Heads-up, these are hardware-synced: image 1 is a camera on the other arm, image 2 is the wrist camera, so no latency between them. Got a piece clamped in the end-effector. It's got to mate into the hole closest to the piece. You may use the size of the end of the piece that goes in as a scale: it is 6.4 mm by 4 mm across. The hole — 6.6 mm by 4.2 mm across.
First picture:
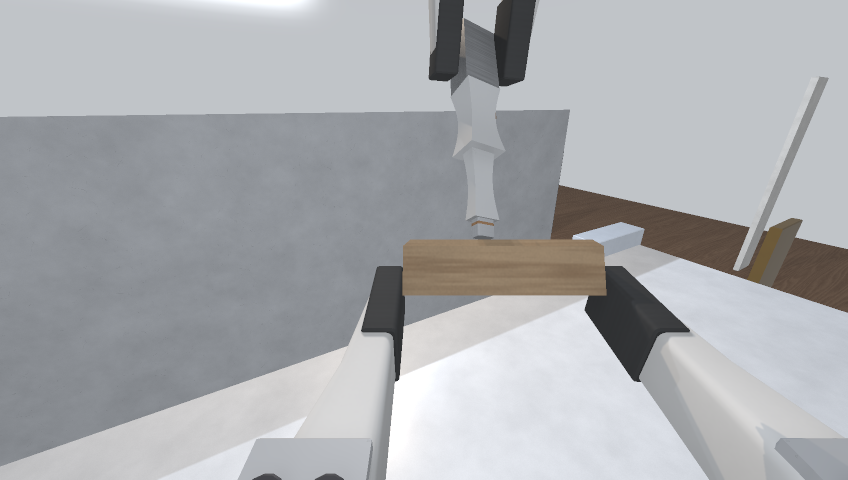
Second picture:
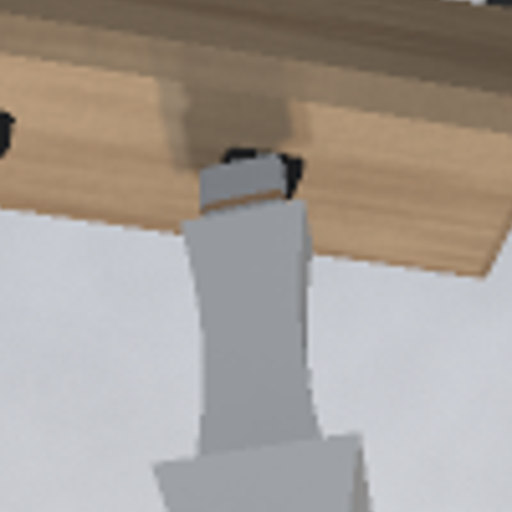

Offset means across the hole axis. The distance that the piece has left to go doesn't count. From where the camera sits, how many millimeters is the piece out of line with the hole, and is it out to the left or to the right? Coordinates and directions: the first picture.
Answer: 2 mm, to the right
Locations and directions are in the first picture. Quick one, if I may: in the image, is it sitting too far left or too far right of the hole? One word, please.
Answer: right
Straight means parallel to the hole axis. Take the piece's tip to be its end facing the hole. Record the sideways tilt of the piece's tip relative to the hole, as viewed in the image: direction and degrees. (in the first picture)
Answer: Right, 2°
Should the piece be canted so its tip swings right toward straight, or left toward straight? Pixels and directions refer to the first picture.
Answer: Left
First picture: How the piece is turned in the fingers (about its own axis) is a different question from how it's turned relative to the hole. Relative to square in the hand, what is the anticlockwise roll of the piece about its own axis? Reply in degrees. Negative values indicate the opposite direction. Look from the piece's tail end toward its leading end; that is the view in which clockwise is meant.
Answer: 19
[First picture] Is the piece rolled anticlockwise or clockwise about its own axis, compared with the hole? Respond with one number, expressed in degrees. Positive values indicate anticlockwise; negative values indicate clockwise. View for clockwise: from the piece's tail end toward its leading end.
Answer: 27
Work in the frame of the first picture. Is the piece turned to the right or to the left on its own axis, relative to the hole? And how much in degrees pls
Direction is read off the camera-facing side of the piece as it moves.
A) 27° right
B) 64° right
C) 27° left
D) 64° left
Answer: A
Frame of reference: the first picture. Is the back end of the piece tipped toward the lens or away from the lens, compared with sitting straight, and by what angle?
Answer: Away from the lens, 11°
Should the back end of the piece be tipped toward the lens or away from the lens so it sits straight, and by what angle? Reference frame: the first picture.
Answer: Toward the lens, 11°
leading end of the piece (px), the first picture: (483, 237)
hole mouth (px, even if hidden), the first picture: (478, 241)
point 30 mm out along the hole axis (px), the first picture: (476, 148)
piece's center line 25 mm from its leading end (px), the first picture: (479, 166)
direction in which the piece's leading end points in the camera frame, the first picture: [0.00, 0.96, -0.29]
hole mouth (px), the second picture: (259, 174)
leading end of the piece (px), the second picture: (242, 178)
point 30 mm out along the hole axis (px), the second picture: (313, 437)
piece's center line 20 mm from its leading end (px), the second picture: (257, 383)
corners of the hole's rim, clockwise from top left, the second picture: (226, 145), (308, 158), (291, 203), (211, 191)
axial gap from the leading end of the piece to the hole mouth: 1 mm
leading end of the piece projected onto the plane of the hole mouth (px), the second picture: (241, 169)
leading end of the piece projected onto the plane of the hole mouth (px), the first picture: (483, 241)
